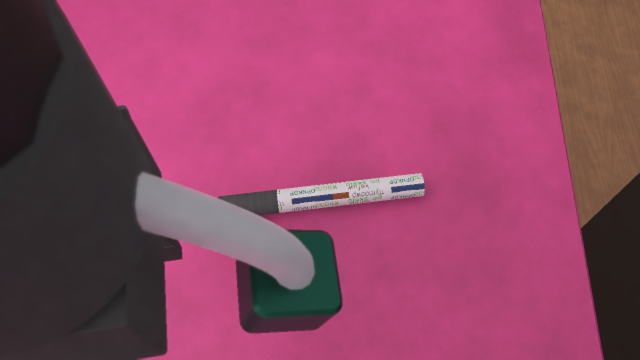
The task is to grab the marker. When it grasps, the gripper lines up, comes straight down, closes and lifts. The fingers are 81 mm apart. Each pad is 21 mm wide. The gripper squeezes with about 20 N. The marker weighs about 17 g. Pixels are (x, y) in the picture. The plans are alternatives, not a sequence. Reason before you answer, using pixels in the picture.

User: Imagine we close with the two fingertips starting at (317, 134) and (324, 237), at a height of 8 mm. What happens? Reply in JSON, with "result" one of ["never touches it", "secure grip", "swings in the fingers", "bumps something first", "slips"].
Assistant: Way in: clear.
The fingers overlap it by 8 mm from their tips.
Width at the pads: 15 mm
Once gripped, the pads press on it head-on.
Weight: about 17 g
Center of mass: (321, 196), 0 mm horizontally from the middle of where it's gripped
The pads can hold that.
Answer: {"result": "secure grip"}

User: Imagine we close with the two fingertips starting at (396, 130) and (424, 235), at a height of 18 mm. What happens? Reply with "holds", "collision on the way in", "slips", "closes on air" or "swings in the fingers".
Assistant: Way in: clear.
Between the pads: nothing. They close 2 mm short of it.
Answer: closes on air
